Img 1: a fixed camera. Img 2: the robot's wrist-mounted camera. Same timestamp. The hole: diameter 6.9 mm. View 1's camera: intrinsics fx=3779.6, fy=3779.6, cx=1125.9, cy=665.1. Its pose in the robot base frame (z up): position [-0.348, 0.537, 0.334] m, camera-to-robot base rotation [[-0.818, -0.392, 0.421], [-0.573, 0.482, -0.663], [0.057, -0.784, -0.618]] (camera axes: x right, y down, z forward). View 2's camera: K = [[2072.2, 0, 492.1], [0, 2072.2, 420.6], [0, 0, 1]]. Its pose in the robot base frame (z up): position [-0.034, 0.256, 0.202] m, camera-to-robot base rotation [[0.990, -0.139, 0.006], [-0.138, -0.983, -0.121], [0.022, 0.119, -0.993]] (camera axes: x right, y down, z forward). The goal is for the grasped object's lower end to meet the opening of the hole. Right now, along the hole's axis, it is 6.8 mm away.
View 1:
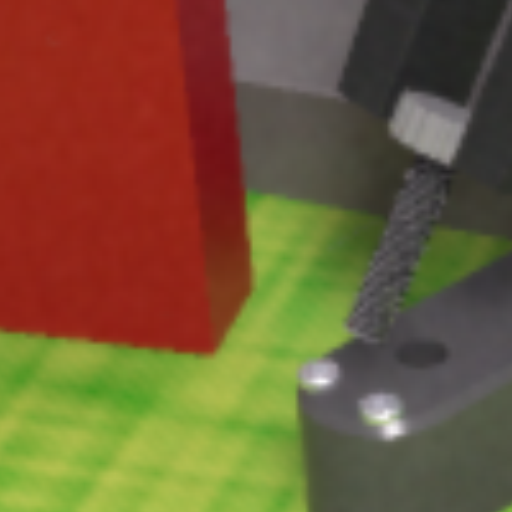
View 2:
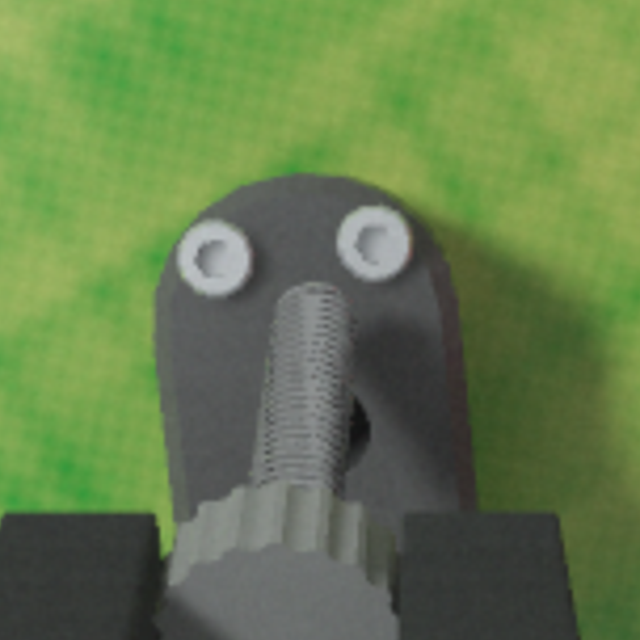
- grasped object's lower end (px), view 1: (364, 335)
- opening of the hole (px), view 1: (421, 353)
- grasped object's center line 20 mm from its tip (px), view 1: (422, 195)
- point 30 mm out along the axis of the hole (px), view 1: (408, 156)
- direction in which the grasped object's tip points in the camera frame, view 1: [-0.42, 0.88, 0.22]
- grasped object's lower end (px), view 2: (316, 315)
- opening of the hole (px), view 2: (323, 431)
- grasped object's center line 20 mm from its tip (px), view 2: (294, 506)
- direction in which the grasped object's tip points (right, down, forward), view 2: [0.00, -0.62, 0.78]
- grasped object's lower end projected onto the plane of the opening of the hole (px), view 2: (322, 309)
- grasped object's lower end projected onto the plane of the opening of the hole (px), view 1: (367, 378)
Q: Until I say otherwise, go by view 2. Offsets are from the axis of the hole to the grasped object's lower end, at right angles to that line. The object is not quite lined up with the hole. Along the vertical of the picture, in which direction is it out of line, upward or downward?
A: Upward
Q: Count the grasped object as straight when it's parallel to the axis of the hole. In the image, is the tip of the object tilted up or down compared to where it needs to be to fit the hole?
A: up
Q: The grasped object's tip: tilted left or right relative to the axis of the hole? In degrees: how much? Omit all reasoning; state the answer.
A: 1 degree right
